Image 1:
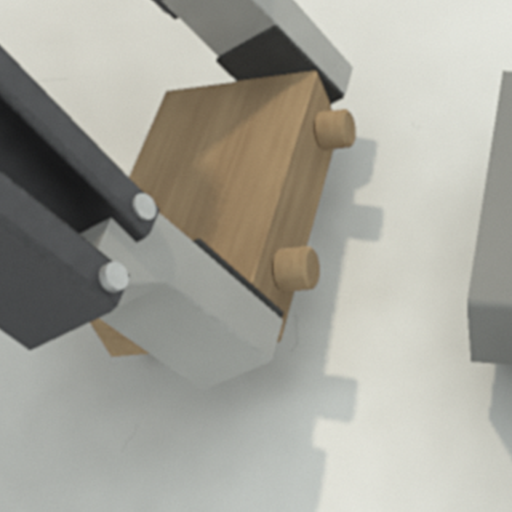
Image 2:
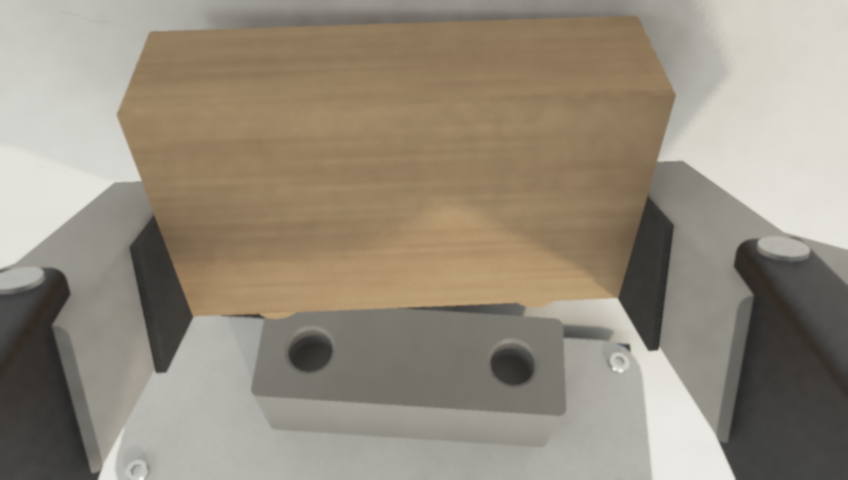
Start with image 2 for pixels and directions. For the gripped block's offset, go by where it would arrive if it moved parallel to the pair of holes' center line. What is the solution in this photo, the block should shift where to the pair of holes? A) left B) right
B
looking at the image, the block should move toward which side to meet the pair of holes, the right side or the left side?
the right side
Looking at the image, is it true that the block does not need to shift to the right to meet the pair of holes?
No
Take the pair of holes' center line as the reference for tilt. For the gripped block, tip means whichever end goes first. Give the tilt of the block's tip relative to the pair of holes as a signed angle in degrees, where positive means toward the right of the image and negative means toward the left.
+2°
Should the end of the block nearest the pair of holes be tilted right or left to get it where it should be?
left
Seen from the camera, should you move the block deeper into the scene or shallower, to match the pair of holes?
Deeper
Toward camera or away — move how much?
2 mm away from the camera.
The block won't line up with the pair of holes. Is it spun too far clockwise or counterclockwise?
It's spun 6° too far counterclockwise.
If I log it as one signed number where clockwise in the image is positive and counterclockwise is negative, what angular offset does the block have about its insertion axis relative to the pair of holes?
-6°
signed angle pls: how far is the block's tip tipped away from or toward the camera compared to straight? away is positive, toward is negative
-13°
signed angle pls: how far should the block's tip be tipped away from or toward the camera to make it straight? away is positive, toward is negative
+13°
